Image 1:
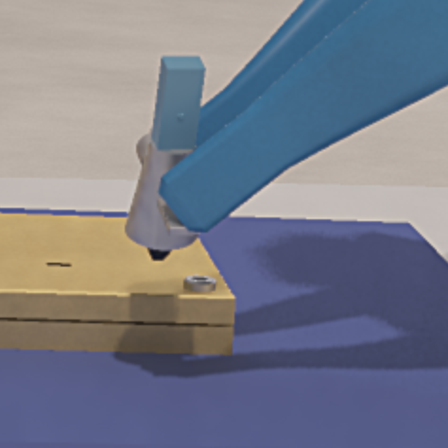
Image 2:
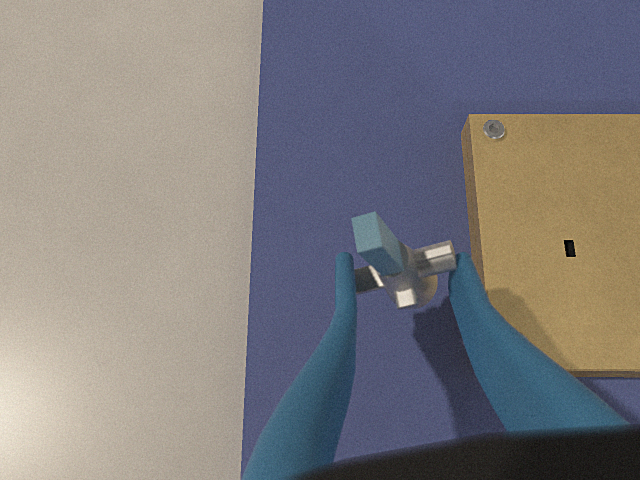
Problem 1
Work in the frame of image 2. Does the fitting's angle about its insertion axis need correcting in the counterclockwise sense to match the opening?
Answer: No.
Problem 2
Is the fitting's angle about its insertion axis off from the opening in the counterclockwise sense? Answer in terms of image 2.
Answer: Yes.
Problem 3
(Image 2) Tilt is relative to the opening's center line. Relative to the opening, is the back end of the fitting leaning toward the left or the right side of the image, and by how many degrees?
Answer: Toward the left side, 21 degrees
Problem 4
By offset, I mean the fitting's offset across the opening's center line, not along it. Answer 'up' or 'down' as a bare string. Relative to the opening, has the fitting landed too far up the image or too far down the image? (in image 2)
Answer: down
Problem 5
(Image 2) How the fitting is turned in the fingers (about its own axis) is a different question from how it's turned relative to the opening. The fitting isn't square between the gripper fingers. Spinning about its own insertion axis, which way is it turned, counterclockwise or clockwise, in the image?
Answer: counterclockwise
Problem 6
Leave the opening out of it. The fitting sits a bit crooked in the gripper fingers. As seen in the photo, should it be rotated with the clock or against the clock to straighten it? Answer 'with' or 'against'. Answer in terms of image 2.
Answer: with
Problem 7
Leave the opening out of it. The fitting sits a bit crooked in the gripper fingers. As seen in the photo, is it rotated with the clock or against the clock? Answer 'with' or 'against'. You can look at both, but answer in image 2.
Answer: against
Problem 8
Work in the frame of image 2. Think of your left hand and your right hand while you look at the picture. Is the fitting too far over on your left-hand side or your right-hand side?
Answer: It's too far over on the left-hand side.
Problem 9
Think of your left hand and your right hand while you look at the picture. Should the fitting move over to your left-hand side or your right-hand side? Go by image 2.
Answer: It should move over to the right-hand side.
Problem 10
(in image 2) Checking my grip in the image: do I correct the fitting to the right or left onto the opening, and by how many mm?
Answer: Right, 37.9 mm
